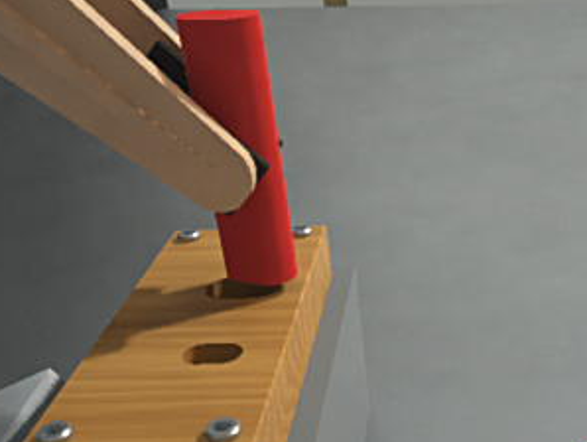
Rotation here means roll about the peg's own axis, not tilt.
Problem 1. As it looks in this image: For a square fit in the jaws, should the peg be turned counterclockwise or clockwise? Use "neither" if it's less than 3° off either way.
counterclockwise
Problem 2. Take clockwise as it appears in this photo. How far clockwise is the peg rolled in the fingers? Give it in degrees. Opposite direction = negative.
22
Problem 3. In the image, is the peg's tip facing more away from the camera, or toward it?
away
